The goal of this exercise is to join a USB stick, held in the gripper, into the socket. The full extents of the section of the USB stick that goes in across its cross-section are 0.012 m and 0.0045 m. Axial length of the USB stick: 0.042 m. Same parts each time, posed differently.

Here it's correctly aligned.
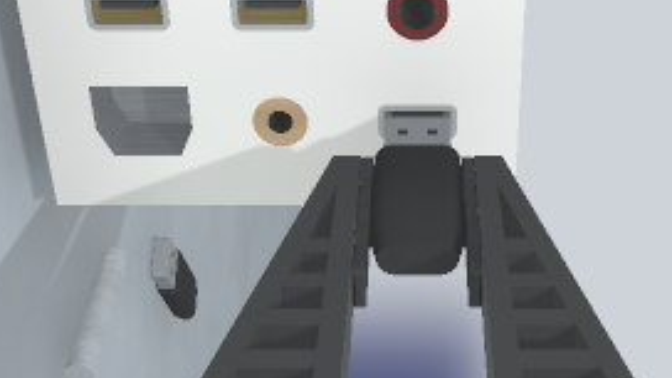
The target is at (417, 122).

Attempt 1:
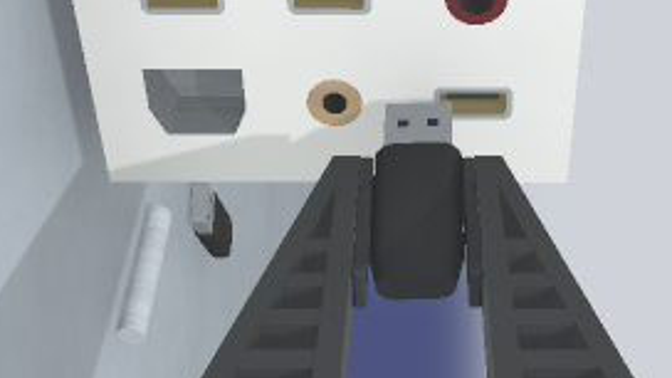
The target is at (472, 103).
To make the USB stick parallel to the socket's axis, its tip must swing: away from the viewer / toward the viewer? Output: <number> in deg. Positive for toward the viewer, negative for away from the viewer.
-7
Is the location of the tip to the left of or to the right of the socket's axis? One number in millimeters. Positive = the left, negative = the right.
9.9
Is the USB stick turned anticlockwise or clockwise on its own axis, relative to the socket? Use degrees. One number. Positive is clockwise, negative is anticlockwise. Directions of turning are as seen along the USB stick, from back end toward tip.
-4
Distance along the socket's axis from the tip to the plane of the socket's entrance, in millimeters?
2.9 mm

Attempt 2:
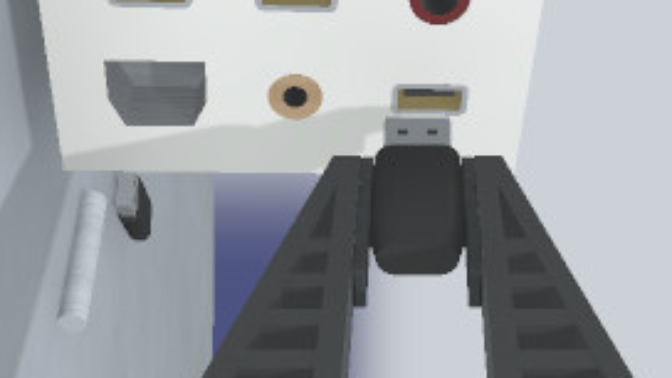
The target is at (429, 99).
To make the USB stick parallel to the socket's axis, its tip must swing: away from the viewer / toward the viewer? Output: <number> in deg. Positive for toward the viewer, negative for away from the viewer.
8
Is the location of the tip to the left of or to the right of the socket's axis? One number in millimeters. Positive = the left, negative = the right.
3.0
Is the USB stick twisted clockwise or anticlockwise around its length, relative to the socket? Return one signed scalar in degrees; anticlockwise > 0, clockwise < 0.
4
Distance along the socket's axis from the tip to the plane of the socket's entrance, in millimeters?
9.2 mm

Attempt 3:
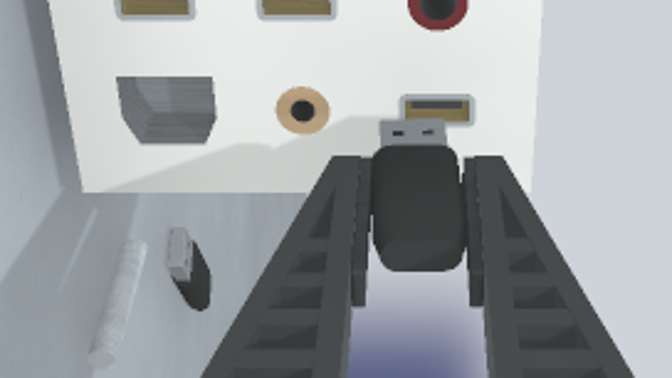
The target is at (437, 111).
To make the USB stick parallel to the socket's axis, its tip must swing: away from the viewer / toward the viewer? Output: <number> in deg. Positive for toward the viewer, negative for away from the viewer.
1
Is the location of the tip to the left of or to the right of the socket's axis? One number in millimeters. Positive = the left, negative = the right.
4.7
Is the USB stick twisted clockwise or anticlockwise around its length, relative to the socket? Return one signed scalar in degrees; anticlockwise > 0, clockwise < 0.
0
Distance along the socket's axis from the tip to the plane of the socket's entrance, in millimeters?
7.3 mm

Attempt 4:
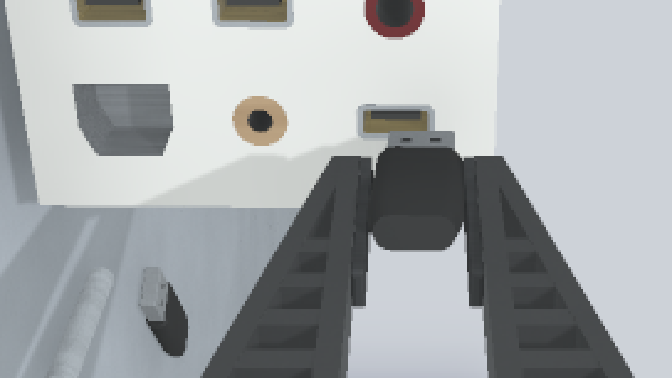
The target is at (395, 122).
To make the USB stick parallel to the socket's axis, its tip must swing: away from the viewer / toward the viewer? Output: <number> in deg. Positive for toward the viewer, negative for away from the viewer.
5
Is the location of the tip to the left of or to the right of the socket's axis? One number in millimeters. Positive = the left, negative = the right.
-5.1
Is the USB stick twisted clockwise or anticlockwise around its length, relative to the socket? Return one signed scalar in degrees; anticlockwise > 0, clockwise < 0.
0
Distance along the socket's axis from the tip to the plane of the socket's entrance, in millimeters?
4.2 mm

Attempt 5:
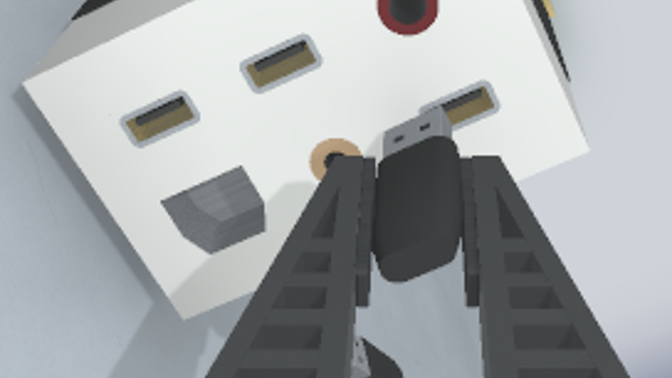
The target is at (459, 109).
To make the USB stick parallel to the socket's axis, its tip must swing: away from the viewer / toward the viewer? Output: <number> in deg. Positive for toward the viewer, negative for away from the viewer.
-5
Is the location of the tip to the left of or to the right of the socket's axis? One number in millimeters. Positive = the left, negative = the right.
7.9
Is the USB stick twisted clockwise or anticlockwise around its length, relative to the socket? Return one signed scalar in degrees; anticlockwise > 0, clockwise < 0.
2
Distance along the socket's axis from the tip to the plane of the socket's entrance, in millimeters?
2.1 mm

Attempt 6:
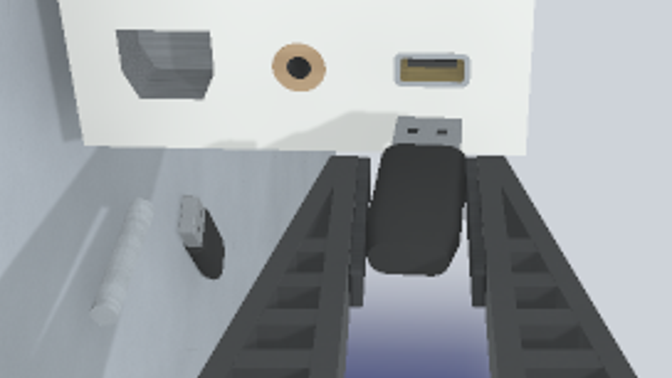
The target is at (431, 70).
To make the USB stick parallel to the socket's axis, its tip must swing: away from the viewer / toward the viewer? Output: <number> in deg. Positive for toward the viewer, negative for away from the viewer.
0
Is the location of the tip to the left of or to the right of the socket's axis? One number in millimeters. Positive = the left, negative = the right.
-0.4
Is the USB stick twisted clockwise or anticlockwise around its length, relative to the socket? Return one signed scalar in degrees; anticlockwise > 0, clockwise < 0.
0
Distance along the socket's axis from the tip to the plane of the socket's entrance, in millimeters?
12.3 mm

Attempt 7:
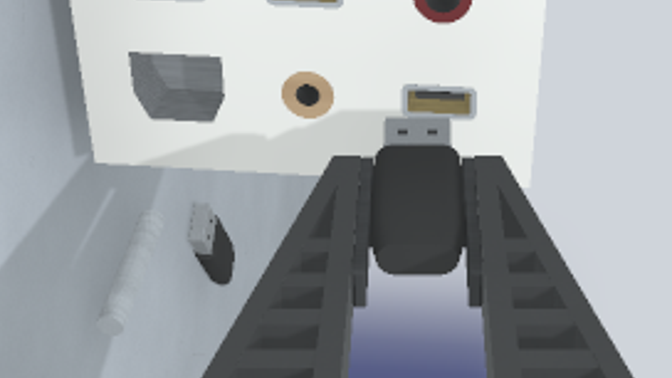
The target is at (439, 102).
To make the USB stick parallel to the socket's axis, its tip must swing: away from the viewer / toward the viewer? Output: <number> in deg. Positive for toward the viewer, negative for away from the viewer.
1
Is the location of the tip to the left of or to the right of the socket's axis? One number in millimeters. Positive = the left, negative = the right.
3.4
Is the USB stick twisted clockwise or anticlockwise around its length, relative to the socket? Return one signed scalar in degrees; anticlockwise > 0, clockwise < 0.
1
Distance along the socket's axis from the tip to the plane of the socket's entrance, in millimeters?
11.1 mm
